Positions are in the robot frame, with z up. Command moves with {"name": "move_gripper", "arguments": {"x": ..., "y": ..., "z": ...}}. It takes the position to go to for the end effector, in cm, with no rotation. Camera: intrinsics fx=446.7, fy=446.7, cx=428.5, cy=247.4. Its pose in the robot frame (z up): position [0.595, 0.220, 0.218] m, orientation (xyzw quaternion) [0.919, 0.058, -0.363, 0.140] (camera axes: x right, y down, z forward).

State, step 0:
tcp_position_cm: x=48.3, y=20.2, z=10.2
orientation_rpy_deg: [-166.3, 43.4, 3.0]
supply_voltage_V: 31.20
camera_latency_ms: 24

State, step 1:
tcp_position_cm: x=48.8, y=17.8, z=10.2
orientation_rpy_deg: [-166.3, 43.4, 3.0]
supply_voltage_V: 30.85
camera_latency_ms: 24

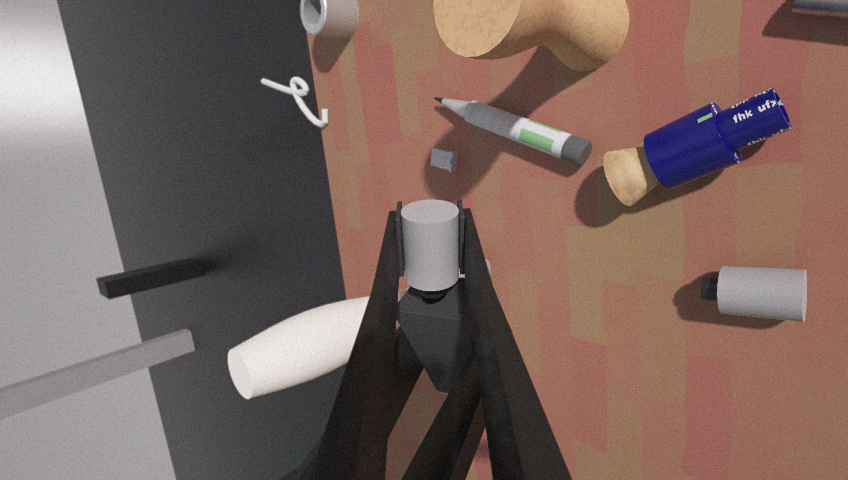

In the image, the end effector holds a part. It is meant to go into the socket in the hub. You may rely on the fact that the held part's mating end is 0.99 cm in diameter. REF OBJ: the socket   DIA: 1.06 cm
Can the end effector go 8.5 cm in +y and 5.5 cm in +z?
{"name": "move_gripper", "arguments": {"x": 48.8, "y": 26.3, "z": 15.7}}

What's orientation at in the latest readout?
[-166.3, 43.4, 3.0]

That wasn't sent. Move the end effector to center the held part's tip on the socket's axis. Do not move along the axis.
{"name": "move_gripper", "arguments": {"x": 48.8, "y": 17.8, "z": 10.2}}
